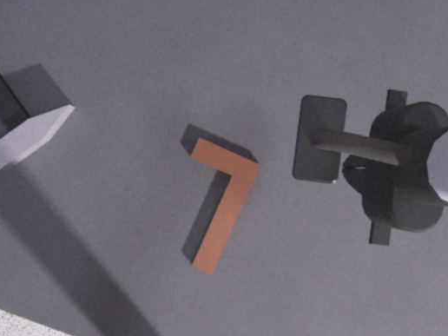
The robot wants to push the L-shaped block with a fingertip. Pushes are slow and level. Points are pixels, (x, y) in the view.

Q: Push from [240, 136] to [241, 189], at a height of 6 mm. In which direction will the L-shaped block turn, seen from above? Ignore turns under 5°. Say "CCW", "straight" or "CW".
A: CW
